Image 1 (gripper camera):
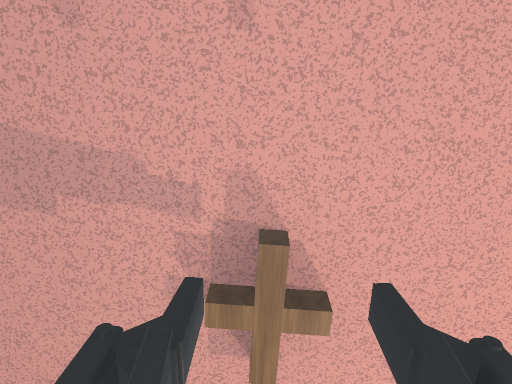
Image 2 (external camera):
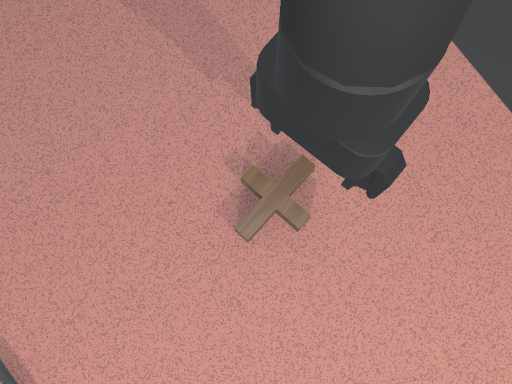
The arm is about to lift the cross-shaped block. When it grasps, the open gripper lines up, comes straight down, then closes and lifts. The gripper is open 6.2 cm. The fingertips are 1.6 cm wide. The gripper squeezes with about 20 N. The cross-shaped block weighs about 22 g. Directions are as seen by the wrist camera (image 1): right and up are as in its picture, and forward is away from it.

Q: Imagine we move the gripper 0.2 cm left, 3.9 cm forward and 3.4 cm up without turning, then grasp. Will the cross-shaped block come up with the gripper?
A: No
